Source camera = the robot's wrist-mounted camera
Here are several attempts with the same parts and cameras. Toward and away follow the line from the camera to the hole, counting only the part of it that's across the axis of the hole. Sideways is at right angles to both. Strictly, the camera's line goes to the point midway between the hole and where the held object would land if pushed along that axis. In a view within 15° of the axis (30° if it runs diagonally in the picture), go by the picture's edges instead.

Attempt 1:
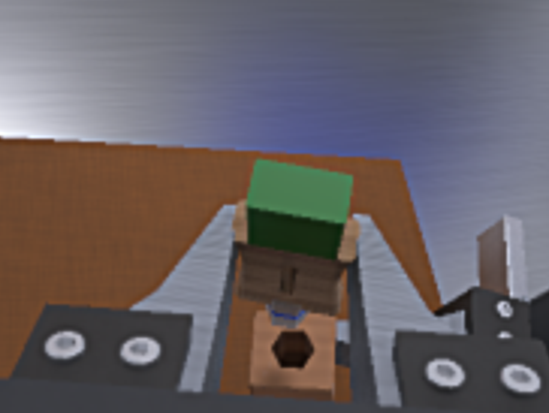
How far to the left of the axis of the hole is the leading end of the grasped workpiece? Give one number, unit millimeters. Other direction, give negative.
1
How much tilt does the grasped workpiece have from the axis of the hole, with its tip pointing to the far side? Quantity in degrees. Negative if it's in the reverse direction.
7
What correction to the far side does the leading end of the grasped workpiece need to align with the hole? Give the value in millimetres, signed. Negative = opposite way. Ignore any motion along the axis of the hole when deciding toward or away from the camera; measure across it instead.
-2
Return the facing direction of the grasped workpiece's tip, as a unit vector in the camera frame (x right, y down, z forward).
[-0.04, 0.51, 0.86]
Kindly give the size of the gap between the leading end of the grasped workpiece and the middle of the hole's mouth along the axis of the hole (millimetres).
16 mm

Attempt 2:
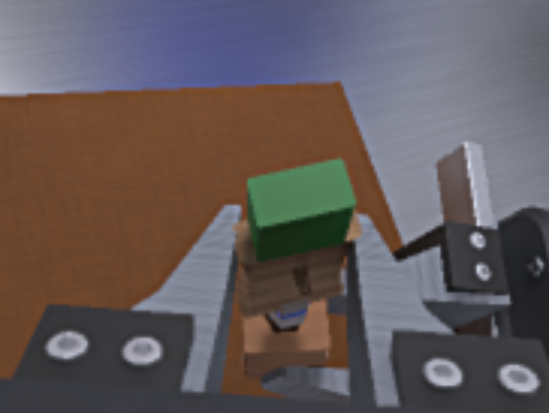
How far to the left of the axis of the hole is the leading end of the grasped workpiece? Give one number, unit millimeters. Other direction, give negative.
0
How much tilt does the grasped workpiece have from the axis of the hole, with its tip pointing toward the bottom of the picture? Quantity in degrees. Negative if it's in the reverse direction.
0
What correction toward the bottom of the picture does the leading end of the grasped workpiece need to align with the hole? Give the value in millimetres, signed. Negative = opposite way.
-1
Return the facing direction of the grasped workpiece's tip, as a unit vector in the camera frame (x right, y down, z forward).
[-0.04, 0.51, 0.86]
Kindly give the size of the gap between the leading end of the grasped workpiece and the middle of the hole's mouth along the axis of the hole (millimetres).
7 mm

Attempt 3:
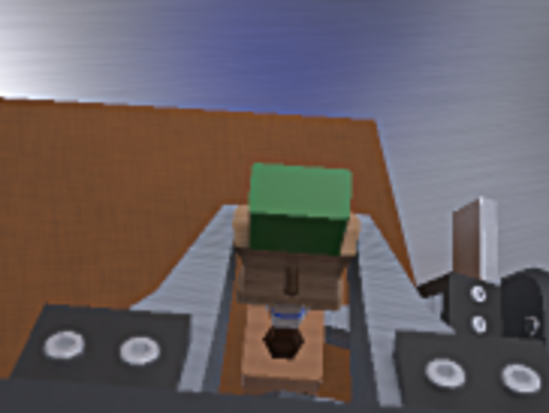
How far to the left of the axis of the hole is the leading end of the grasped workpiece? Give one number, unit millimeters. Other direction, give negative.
0
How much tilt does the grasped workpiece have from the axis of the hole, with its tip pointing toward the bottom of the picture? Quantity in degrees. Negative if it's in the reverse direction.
0
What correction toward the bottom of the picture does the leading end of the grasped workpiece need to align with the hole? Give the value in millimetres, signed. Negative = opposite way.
0
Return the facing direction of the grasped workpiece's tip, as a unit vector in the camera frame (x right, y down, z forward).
[-0.04, 0.51, 0.86]
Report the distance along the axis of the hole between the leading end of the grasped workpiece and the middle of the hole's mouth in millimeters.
Hard to tell from nearly end-on: about 19 to 40 mm. A look from the side would settle it.

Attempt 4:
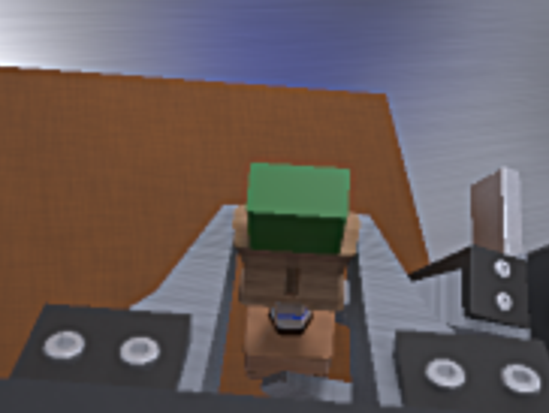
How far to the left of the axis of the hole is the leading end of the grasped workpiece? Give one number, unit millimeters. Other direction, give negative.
0
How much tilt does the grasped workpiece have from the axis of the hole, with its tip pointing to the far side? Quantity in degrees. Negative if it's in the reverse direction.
0
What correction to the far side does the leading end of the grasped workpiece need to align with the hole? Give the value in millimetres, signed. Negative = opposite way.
0
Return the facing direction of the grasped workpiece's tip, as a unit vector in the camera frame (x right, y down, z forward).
[-0.02, 0.52, 0.86]
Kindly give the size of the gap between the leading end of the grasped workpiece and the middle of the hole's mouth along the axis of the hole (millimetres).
3 mm

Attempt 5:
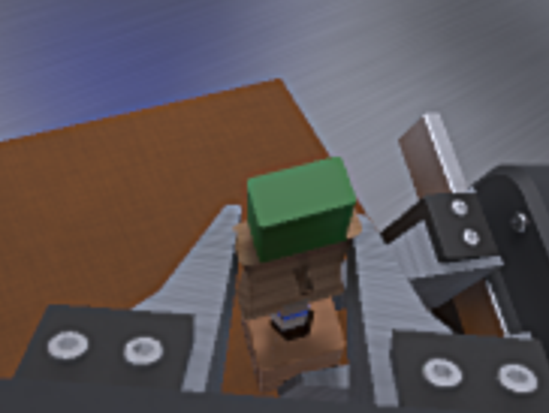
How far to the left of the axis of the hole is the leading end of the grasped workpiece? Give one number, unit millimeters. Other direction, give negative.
1
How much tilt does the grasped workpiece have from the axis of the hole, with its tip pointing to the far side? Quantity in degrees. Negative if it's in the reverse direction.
0
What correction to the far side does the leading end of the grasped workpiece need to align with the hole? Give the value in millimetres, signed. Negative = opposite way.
-1
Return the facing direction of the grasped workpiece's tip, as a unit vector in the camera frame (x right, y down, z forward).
[-0.04, 0.51, 0.86]
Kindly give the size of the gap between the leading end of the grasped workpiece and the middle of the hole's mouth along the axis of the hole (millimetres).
3 mm

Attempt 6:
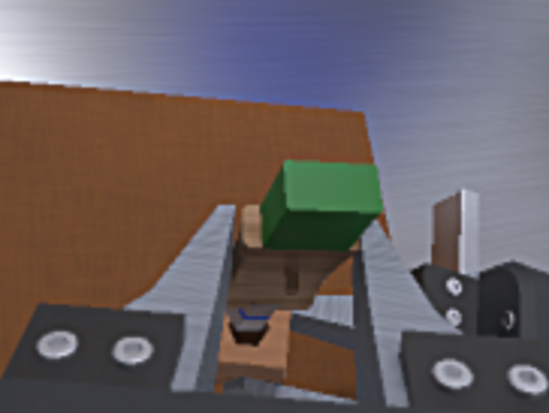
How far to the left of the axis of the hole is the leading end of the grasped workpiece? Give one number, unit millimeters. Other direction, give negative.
0
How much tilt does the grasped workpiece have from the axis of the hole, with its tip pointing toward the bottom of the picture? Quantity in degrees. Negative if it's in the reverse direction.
2
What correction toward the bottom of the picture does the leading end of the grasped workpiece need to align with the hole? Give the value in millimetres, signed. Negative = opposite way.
-3
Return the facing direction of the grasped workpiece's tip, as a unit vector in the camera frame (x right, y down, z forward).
[-0.25, 0.52, 0.81]
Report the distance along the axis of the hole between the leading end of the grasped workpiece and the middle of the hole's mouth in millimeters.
Hard to tell from nearly end-on: about 15 to 36 mm. A look from the side would settle it.

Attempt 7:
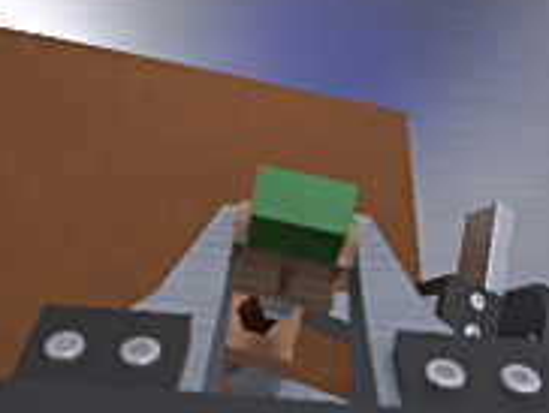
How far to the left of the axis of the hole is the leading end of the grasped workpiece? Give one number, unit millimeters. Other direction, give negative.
-4
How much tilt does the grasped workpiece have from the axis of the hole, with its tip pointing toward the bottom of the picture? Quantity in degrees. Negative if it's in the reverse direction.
-2
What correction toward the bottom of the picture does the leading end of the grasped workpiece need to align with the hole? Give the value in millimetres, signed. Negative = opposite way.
-1
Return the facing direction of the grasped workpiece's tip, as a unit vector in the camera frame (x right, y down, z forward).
[-0.07, 0.47, 0.88]
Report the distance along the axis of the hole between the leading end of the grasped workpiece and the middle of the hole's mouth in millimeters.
Hard to tell from nearly end-on: about 7 to 27 mm. A look from the side would settle it.

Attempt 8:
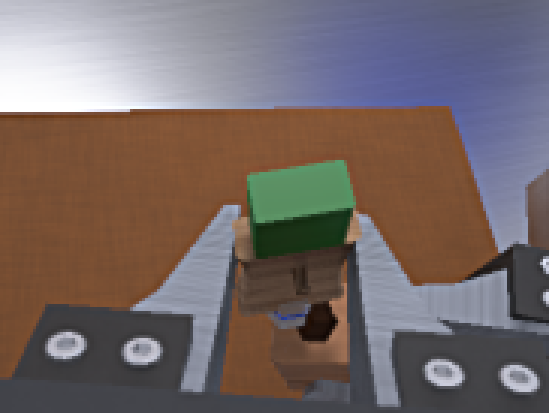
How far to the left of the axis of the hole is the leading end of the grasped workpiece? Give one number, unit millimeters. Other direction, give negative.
4
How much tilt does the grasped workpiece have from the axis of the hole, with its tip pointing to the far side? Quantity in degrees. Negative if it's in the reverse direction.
7
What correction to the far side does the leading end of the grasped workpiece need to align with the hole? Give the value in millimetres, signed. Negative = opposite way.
-3
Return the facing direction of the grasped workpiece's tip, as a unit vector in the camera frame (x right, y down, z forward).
[-0.04, 0.51, 0.86]
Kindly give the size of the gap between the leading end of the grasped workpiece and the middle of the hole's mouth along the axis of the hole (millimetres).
5 mm
